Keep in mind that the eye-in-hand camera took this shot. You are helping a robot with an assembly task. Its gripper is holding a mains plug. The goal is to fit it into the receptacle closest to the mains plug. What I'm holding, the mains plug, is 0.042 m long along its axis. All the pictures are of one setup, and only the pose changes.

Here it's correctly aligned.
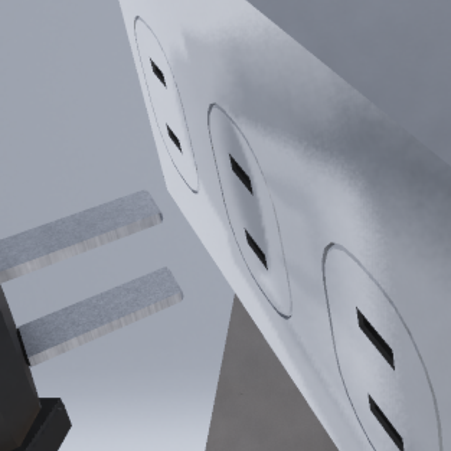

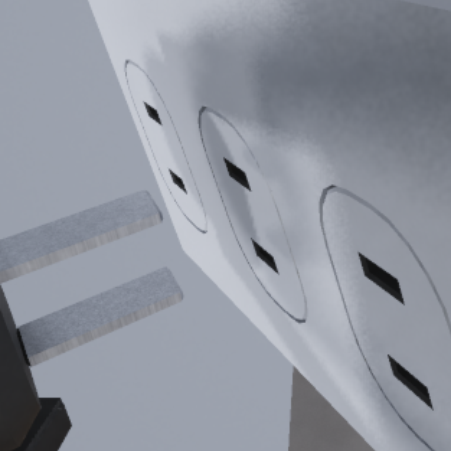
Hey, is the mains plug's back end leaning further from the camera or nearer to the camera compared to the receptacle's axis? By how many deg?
1 degree further
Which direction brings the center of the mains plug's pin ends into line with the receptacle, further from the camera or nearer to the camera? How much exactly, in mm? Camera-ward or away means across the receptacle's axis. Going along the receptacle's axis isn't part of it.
4.0 mm nearer
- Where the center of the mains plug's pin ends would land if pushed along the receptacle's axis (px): (240, 209)

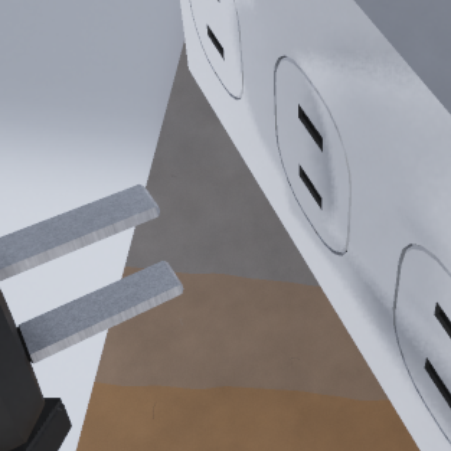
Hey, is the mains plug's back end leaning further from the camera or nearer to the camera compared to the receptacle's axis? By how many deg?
1 degree nearer
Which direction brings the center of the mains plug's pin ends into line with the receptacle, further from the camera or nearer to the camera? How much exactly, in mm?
0.6 mm further
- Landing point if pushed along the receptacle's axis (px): (319, 178)
